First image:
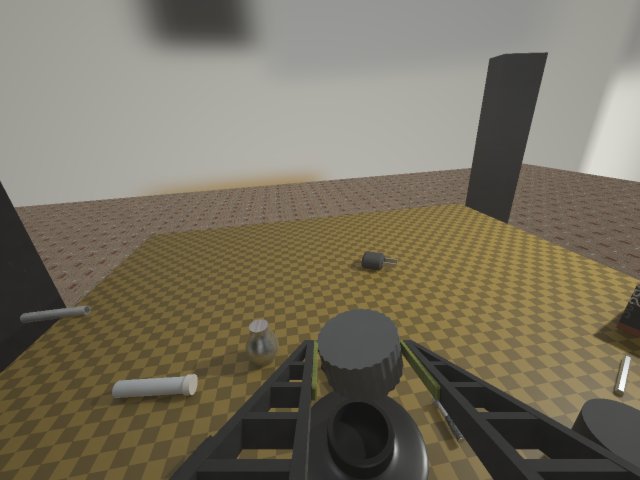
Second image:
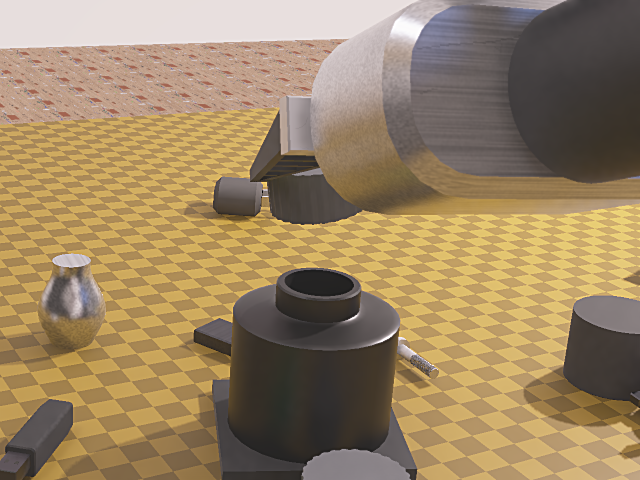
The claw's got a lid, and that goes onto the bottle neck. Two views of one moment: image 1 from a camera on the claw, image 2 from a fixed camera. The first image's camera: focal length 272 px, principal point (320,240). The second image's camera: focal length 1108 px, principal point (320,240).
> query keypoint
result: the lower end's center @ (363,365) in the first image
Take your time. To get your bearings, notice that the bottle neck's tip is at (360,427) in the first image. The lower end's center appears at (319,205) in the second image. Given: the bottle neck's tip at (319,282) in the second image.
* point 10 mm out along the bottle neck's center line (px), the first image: (360,413)
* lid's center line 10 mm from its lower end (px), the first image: (359,349)
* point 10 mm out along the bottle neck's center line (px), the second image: (321,256)
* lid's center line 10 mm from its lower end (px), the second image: (316,180)
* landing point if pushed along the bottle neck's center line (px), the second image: (314,269)
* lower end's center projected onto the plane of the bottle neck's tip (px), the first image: (362,401)
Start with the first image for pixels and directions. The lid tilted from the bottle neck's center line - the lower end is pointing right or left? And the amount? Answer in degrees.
10° right
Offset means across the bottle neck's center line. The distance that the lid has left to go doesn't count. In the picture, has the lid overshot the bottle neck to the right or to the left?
It has overshot to the right.
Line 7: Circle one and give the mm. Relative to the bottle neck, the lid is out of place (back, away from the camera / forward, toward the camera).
Back, away from the camera, 12.7 mm
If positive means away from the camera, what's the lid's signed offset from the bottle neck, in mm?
+12.7 mm
